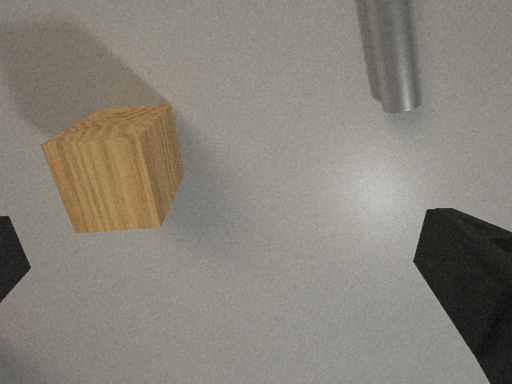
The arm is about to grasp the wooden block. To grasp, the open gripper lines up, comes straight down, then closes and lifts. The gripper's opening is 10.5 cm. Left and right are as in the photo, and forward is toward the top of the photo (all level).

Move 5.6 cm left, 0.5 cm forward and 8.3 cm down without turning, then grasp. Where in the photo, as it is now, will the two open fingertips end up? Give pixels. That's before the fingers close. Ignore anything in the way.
[9, 128] and [228, 124]

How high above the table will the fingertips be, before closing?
3.0 cm

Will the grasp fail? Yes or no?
No

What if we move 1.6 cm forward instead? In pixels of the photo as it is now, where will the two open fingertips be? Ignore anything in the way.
[0, 188] and [433, 181]

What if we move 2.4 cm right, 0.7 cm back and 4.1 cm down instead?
[155, 192] and [429, 187]

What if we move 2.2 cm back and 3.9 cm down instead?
[100, 227] and [363, 222]
